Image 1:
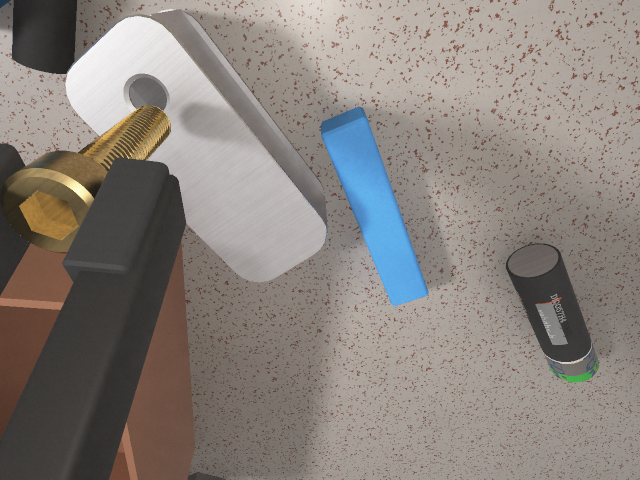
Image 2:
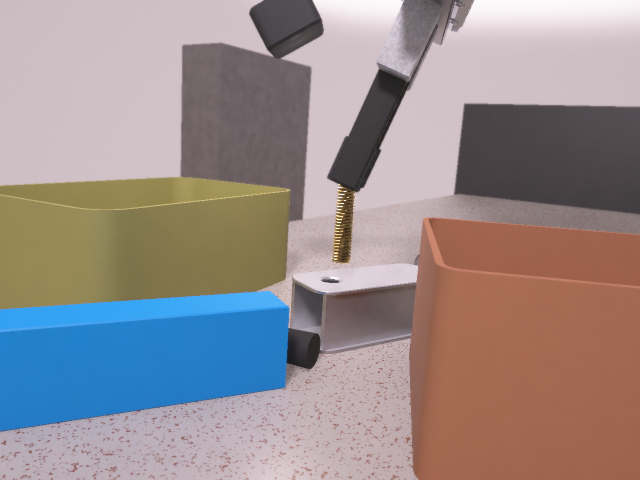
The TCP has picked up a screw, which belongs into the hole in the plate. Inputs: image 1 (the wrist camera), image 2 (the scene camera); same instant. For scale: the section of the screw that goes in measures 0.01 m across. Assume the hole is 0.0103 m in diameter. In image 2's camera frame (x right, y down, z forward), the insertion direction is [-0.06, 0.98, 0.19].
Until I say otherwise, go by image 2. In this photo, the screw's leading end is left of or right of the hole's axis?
right
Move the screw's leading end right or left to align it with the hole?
left
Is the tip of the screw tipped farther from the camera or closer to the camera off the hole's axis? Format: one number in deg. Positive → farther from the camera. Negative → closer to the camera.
0
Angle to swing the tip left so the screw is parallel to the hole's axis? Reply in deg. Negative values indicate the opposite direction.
0
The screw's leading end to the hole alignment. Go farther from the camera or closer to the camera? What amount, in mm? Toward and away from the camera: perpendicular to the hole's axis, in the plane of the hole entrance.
3.6 mm closer
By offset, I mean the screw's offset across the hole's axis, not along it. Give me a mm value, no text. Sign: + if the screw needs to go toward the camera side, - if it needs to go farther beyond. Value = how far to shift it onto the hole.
3.6
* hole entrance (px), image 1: [146, 97]
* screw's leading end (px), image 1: [152, 123]
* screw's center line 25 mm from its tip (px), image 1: [115, 157]
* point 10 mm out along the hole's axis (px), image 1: [133, 106]
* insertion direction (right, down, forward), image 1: [-0.02, -0.51, 0.86]
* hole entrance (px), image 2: [330, 279]
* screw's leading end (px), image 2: [340, 261]
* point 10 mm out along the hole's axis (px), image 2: [332, 260]
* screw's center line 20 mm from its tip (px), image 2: [343, 223]
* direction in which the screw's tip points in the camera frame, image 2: [-0.07, 0.98, 0.19]
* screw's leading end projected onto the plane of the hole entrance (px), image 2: [339, 278]
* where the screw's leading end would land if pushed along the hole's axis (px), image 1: [163, 114]
